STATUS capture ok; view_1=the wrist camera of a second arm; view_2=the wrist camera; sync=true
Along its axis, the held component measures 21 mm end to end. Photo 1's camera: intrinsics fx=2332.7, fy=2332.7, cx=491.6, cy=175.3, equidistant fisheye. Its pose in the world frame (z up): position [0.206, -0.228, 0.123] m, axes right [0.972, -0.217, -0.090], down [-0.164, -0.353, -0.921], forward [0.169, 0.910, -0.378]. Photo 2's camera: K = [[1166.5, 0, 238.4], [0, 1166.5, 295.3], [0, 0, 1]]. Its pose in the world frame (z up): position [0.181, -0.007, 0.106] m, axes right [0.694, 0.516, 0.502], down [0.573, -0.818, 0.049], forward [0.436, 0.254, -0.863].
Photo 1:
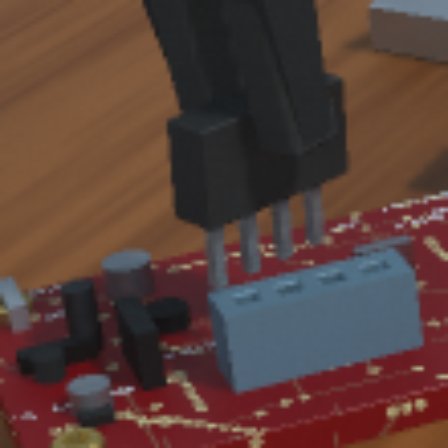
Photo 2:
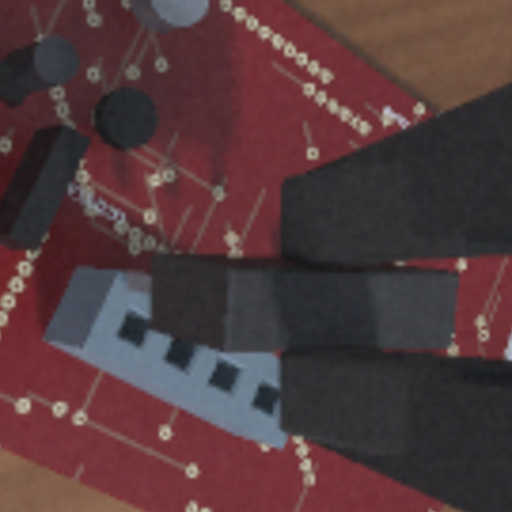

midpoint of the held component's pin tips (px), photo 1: (267, 263)
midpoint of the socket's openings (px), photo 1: (310, 282)
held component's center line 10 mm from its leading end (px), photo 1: (262, 184)
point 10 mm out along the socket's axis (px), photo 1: (299, 201)
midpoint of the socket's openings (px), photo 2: (204, 363)
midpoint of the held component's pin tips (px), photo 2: (211, 281)
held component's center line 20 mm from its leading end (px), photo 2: (345, 309)
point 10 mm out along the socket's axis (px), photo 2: (262, 375)
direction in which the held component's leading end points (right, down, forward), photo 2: [-0.52, -0.11, 0.84]
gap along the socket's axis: 0 mm
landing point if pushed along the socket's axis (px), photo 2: (208, 281)
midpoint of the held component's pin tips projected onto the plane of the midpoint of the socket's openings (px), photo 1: (268, 266)
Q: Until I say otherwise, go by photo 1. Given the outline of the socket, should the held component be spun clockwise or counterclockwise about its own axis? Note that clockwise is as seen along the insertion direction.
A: clockwise
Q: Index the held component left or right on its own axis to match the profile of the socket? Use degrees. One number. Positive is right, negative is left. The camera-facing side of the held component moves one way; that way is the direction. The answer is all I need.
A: -25
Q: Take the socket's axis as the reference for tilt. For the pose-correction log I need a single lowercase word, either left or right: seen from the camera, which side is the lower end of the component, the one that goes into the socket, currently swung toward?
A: left
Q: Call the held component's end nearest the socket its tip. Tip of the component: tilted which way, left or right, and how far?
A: 4° to the left
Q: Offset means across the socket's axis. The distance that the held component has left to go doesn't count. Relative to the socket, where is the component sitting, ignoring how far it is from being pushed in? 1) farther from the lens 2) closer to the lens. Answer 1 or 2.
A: 1
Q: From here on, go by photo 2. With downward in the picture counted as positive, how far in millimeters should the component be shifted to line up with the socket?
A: +7 mm
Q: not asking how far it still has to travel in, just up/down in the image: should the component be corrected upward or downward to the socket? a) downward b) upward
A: a
